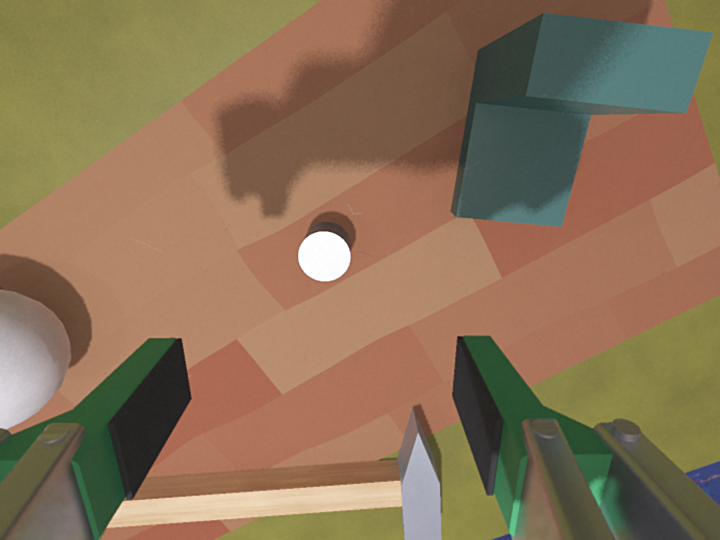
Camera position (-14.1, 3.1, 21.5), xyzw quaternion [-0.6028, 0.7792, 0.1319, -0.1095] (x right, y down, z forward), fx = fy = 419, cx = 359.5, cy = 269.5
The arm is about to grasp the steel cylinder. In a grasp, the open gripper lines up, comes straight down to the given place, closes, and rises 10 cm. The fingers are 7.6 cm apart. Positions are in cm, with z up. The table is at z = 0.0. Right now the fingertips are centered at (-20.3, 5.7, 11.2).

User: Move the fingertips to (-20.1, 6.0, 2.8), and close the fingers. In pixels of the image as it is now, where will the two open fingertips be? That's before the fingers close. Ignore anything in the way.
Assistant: (247, 266) and (408, 265)

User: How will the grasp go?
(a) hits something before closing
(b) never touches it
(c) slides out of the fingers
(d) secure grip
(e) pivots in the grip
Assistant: b

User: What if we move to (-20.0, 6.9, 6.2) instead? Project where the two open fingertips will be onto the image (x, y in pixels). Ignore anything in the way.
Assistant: (203, 298) and (395, 297)

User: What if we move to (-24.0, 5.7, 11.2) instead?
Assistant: (232, 466) and (474, 464)

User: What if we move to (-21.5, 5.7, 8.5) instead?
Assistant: (228, 353) and (442, 351)

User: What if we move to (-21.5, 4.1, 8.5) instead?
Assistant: (272, 342) and (488, 340)

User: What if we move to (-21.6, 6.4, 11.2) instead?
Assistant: (181, 408) and (438, 406)

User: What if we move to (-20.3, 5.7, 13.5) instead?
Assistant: (151, 422) and (475, 419)

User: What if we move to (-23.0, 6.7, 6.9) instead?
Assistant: (230, 368) and (417, 366)
